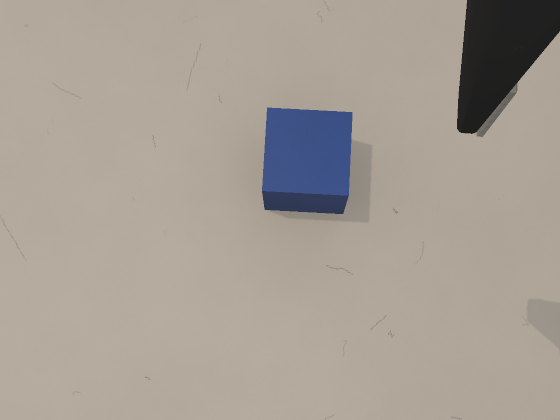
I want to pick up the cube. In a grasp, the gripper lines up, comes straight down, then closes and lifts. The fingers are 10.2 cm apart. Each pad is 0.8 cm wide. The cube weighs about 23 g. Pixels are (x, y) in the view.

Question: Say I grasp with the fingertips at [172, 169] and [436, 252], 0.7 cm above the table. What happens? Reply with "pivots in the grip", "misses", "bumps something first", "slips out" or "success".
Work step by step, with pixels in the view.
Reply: Way in: clear.
The fingers overlap it by 2.3 cm from their tips.
They meet a corner or a slope.
That's too steep for friction to hold.
Answer: slips out
